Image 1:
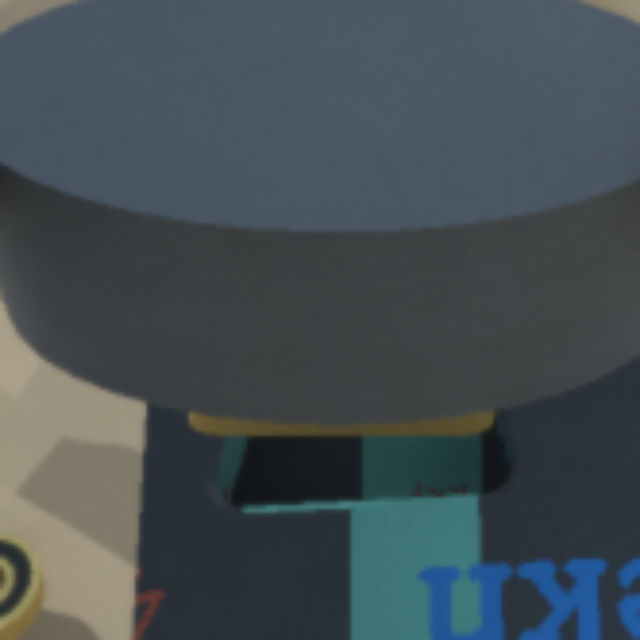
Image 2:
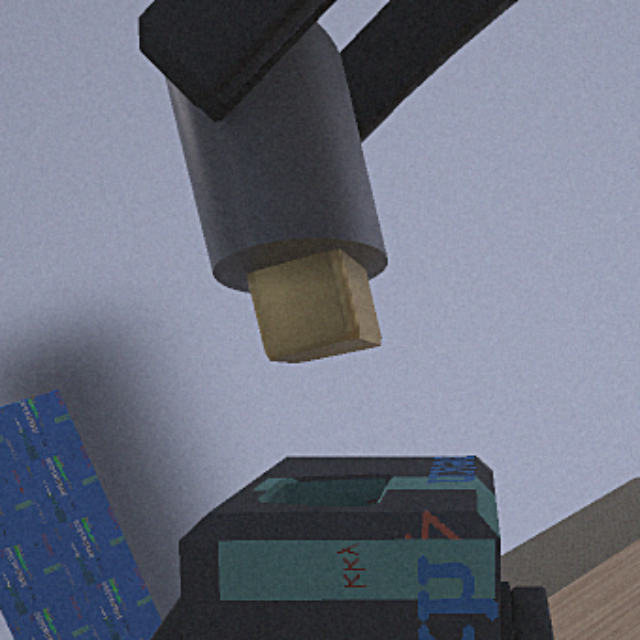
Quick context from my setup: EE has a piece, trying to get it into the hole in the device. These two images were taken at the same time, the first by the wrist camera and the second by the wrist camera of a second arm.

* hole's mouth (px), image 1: (363, 412)
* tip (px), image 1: (346, 362)
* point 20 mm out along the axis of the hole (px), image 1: (340, 347)
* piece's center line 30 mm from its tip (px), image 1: (339, 132)
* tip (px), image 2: (327, 352)
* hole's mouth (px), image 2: (328, 488)
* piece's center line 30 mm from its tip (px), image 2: (267, 101)
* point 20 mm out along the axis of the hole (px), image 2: (324, 321)
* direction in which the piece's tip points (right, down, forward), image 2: [0.22, 0.97, 0.06]
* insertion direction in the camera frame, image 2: [0.00, 0.99, 0.13]
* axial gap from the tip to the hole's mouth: 16 mm
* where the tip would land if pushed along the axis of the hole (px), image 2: (330, 488)
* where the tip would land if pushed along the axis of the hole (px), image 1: (365, 415)
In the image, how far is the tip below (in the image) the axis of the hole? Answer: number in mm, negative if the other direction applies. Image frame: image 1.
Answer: 0
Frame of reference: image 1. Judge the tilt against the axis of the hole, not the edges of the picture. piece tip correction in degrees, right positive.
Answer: 3
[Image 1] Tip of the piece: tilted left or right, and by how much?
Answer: Left by 3°
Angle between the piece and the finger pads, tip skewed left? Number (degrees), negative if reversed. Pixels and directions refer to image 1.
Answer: +4
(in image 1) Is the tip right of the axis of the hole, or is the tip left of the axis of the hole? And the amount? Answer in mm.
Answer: 0 mm
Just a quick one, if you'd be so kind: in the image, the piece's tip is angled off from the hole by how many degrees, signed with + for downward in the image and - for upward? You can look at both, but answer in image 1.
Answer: +13°
